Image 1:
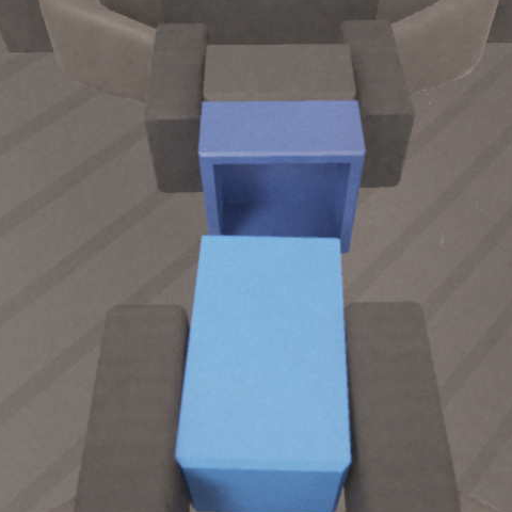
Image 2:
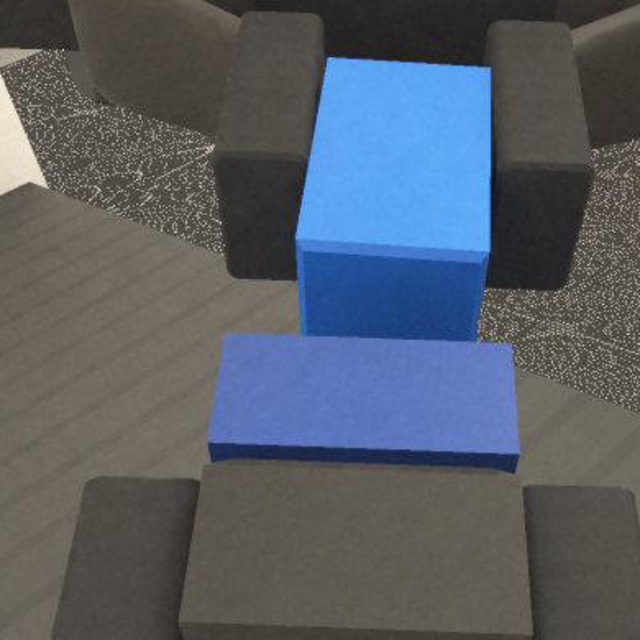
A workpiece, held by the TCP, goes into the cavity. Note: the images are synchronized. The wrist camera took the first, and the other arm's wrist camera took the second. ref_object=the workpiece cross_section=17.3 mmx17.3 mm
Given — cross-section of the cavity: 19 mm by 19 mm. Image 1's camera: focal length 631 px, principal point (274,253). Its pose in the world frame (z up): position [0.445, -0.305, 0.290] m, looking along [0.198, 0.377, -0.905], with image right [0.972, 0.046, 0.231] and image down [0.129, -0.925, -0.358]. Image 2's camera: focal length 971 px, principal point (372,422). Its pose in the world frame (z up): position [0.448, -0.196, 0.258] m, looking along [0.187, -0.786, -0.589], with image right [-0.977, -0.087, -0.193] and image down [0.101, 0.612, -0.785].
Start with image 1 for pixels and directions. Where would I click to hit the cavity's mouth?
(281,209)
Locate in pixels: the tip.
(271,272)
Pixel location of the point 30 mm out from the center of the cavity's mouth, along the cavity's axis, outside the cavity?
(287,396)
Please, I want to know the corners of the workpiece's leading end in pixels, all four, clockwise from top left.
(209,235), (333,237), (324,305), (217,302)
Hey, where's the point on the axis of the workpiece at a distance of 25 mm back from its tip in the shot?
(264,452)
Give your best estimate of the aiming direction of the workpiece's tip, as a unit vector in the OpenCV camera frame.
[0.03, -0.79, 0.61]
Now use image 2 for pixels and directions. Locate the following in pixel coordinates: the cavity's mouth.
(366,420)
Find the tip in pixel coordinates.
(388,317)
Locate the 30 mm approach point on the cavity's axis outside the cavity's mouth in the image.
(376,195)
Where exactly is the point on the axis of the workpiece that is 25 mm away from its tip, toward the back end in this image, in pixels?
(403,152)
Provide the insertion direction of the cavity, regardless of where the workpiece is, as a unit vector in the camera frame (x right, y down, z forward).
[-0.03, 0.80, -0.60]
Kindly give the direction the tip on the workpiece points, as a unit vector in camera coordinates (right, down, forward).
[-0.08, 0.80, -0.60]
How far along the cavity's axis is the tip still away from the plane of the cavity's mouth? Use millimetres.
12 mm
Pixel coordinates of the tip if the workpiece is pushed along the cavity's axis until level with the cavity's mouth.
(385,418)
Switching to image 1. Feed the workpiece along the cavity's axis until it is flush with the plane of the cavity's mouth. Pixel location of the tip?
(269,207)
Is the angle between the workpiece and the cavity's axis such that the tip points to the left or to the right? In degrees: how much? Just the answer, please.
right, 3°
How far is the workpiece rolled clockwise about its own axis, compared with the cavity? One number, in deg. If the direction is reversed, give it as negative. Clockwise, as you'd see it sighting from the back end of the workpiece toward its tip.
0
